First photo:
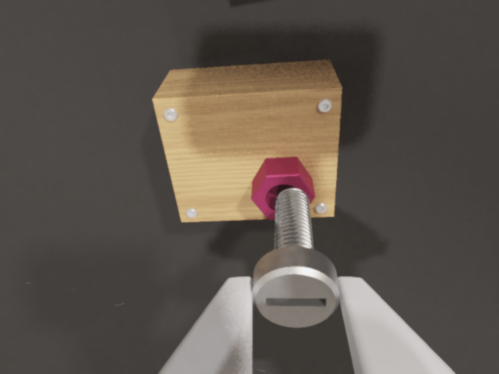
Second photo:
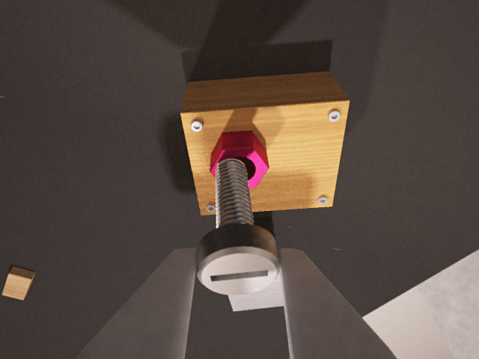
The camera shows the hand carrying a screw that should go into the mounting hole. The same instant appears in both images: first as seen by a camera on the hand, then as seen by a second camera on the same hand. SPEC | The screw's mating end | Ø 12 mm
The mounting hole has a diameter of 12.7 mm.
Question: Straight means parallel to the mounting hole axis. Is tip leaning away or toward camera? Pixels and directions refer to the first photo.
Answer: away
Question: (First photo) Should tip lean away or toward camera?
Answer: toward
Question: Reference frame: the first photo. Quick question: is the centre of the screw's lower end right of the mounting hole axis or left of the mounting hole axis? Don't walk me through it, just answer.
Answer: right
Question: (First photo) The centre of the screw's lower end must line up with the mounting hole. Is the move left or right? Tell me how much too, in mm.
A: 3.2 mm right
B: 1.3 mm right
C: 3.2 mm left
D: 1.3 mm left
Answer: C
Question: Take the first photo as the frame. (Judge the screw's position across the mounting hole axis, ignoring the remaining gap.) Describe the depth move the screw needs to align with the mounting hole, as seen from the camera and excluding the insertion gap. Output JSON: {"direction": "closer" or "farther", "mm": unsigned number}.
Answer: {"direction": "closer", "mm": 1.0}
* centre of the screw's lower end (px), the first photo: (292, 201)
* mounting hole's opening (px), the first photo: (283, 198)
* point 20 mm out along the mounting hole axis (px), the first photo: (285, 237)
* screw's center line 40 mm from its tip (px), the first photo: (294, 286)
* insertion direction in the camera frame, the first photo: [0.04, -0.58, 0.81]
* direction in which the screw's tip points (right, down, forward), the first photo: [0.08, -0.54, 0.84]
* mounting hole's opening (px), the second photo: (239, 170)
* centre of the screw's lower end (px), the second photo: (230, 169)
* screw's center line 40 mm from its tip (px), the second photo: (237, 259)
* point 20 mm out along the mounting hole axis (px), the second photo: (241, 206)
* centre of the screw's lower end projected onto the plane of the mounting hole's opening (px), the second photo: (230, 168)
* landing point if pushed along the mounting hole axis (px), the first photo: (292, 200)
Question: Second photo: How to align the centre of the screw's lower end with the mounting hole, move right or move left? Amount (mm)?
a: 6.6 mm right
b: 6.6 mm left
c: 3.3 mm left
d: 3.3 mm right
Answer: d
